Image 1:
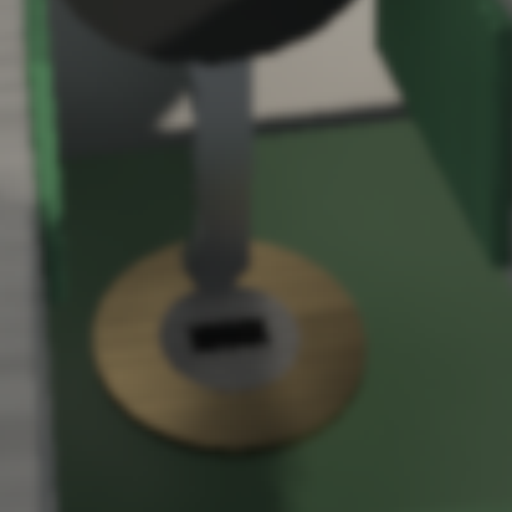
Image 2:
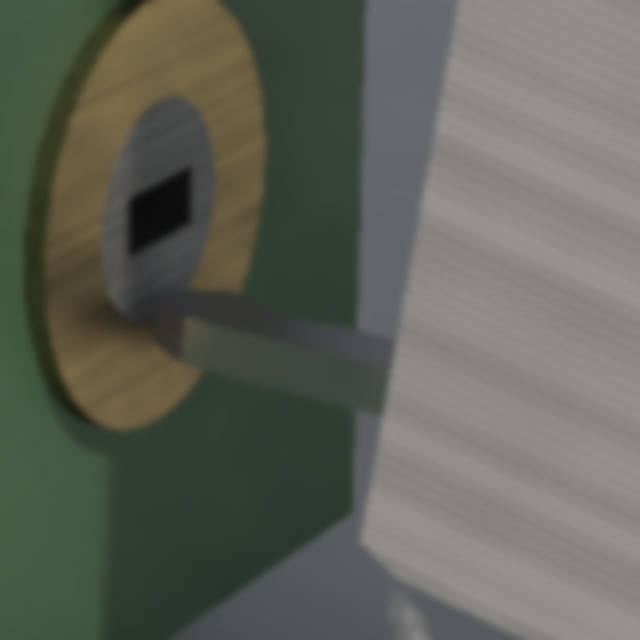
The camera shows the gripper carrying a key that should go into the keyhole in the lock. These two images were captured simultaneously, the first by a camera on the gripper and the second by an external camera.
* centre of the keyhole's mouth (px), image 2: (158,211)
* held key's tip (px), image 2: (163,315)
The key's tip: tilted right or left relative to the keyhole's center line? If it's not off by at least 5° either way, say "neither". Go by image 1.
neither
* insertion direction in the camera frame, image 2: [-0.89, -0.21, 0.41]
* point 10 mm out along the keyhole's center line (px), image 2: (325,242)
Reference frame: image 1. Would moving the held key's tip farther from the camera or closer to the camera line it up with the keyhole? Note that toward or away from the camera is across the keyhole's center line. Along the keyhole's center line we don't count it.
closer
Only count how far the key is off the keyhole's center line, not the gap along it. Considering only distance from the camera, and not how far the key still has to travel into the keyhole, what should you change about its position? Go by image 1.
Move it closer to the camera
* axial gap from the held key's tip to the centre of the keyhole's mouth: 0.2 mm
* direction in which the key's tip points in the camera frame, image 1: [0.05, 0.86, 0.50]
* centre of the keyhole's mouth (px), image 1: (228,335)
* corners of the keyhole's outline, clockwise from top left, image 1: (185,325), (263,316), (272,345), (192,355)
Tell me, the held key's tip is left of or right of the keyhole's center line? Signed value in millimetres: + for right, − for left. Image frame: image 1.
-1.3
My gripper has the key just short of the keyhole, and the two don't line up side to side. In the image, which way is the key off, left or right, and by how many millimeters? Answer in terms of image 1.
Left, 1.3 mm
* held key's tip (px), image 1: (213,284)
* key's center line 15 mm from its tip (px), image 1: (214,154)
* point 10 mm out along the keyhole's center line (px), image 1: (229,252)
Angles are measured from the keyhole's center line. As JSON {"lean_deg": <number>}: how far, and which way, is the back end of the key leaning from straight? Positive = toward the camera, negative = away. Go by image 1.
{"lean_deg": -3}
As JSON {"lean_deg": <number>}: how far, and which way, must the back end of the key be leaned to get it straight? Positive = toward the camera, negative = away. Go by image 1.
{"lean_deg": 3}
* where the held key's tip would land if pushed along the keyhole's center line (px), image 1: (213,286)
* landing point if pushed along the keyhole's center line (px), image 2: (159,314)
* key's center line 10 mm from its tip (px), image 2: (326,357)
